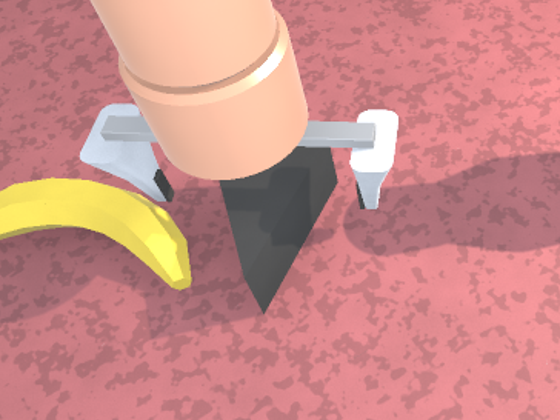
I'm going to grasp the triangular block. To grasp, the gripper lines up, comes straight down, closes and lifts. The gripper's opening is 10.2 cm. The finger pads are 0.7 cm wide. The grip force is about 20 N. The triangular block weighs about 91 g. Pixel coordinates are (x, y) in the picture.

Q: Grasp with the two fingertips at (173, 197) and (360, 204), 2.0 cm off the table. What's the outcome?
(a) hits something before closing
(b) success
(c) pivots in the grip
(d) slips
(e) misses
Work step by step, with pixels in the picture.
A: Way in: clear.
The fingers overlap it by 1.7 cm from their tips.
Width at the pads: 4.4 cm
Once gripped, the pads press on it about 20° from head-on.
Weight: about 91 g
Center of mass: (269, 203), 0.1 cm horizontally from the middle of where it's gripped
The pads can hold that.
Answer: b
